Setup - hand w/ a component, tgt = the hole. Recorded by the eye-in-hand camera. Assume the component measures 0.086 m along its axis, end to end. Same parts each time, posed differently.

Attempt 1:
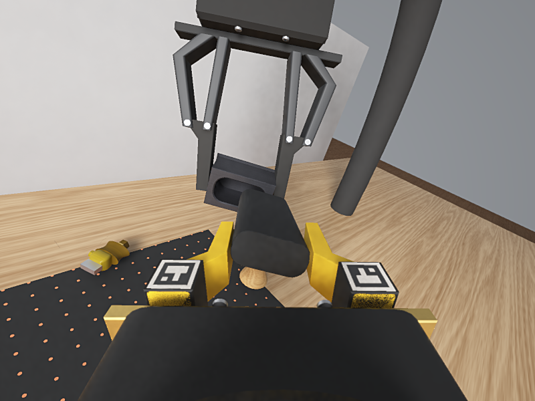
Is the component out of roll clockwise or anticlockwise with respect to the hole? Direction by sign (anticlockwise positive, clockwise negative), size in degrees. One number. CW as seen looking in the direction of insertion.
0
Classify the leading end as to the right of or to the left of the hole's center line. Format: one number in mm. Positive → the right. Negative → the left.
20
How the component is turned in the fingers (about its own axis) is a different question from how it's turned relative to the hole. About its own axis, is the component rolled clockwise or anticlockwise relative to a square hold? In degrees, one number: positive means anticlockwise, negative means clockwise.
-16
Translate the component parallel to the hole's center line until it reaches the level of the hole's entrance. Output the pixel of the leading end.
[263, 201]
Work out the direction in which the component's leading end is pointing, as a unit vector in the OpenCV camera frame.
[-0.05, -0.27, 0.96]

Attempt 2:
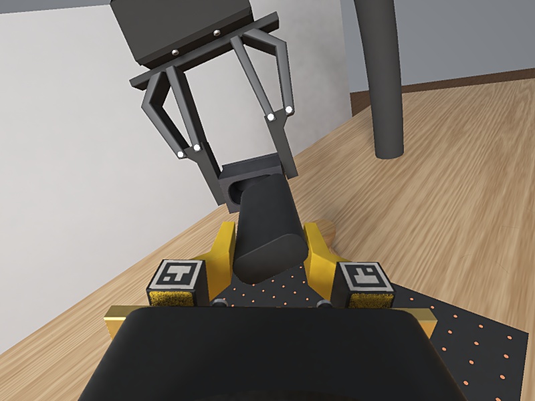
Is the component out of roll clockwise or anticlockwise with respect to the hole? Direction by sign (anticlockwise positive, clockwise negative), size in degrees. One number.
16
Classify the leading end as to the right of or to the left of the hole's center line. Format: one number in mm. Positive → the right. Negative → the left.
9
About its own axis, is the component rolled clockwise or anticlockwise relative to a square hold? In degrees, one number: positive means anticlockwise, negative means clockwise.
31
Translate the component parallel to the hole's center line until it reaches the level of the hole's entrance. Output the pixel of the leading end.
[264, 187]
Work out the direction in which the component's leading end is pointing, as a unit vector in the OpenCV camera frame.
[-0.04, -0.42, 0.90]

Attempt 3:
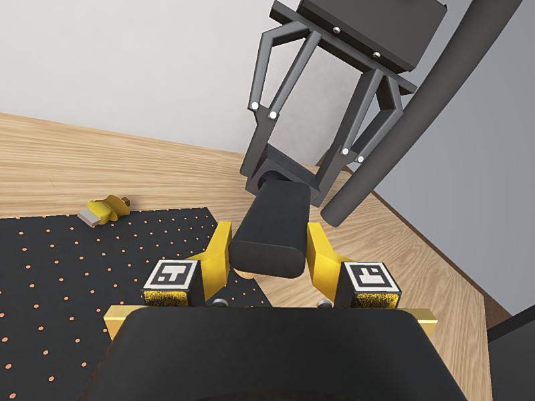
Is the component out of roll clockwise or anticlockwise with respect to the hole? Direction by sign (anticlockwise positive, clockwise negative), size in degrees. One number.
33
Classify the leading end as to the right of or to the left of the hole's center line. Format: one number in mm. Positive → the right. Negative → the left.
2
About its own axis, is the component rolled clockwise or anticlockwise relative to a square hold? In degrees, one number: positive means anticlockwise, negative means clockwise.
0
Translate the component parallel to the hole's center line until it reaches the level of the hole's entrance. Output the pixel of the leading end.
[285, 189]
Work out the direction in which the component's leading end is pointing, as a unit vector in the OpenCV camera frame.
[0.18, -0.42, 0.89]

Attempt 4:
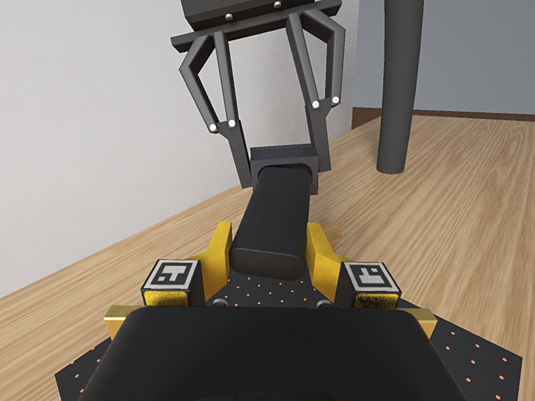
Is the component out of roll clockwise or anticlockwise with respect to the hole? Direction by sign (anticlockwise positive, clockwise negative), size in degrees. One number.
-5
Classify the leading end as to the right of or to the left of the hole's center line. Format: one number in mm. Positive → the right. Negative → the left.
0
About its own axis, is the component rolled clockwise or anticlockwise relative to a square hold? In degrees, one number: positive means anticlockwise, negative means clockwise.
1
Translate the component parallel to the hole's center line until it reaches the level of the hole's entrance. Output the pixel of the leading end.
[285, 177]
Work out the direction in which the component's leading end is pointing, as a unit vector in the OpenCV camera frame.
[0.17, -0.56, 0.81]
